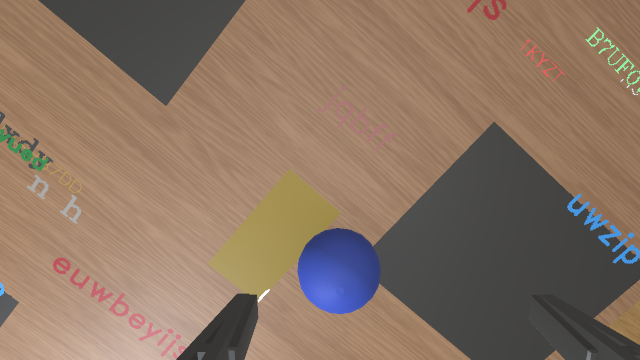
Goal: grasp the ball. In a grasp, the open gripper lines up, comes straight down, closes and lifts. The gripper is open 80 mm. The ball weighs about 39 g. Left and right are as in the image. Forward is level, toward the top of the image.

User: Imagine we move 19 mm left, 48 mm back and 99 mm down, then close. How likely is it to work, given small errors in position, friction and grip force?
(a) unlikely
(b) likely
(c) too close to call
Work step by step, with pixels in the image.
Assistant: Open fingertips: (261, 286) and (396, 286)
Their height above the table: 30 mm
Way in: clear.
The fingers overlap it by 19 mm from their tips.
Width at the pads: 46 mm
Once gripped, the pads press on it about 15° from head-on.
Weight: about 39 g
Center of mass: (338, 269), 8 mm horizontally from the middle of where it's gripped
The pads can hold that.
Answer: b

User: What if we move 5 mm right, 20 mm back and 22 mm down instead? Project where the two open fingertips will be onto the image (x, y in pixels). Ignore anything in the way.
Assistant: (285, 321) and (504, 322)

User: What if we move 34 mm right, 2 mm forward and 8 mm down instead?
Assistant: (370, 287) and (629, 287)
